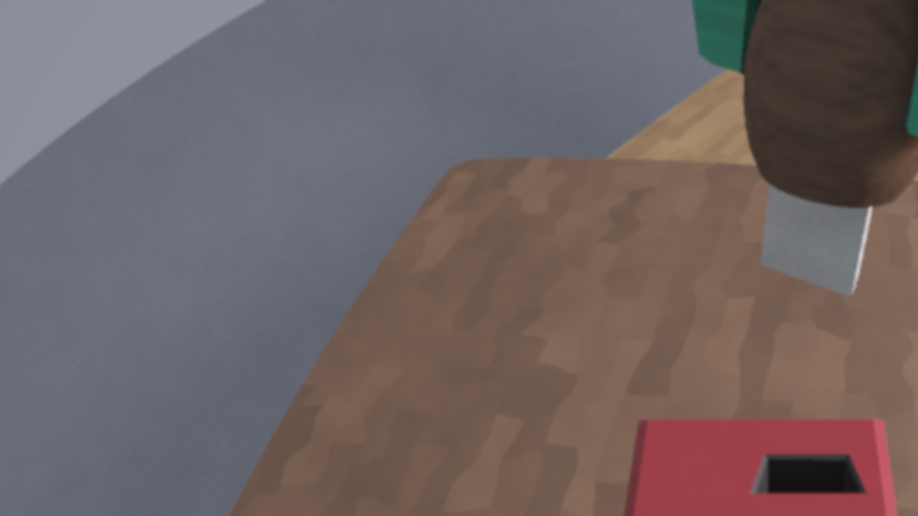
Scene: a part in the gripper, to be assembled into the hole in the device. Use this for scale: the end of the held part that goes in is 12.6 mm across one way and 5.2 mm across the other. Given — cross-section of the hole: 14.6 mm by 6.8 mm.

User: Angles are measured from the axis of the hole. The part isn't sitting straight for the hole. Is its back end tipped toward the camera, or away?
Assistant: Away
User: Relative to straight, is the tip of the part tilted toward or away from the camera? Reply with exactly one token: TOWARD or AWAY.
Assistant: TOWARD
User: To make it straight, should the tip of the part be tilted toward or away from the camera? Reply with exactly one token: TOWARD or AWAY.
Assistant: AWAY
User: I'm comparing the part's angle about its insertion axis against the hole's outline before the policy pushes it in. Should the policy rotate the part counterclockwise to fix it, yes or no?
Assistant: Yes.
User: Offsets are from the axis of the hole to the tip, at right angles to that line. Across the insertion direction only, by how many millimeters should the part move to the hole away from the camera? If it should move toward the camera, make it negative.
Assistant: -8.3 mm
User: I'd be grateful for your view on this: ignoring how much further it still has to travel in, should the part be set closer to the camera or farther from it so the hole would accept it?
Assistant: closer
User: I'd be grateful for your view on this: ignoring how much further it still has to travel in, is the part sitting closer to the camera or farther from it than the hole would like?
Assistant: farther
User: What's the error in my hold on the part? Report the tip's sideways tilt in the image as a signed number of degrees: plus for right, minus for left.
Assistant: -6°
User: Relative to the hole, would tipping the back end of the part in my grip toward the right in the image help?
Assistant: No
